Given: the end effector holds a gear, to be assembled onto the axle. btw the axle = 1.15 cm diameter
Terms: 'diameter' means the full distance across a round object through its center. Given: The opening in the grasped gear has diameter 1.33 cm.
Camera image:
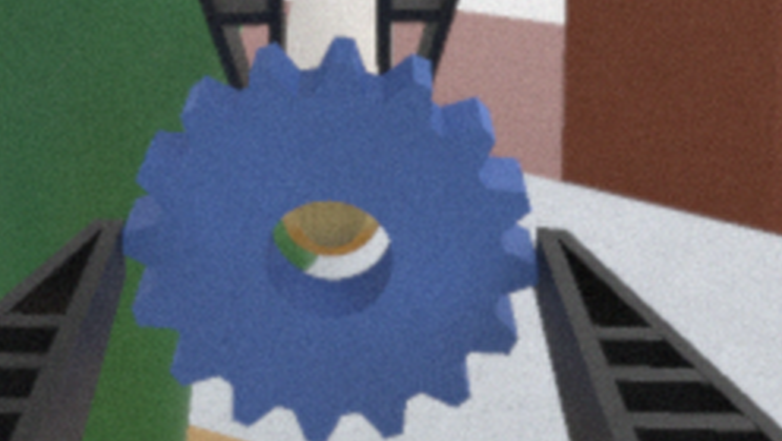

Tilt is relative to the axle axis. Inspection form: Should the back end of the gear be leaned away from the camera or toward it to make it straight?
The back end should be leaned 5° toward the camera.
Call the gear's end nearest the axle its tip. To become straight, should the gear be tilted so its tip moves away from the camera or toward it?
It should be tilted so its tip moves away from the camera.
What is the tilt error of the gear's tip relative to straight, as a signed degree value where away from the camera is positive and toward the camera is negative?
-5°
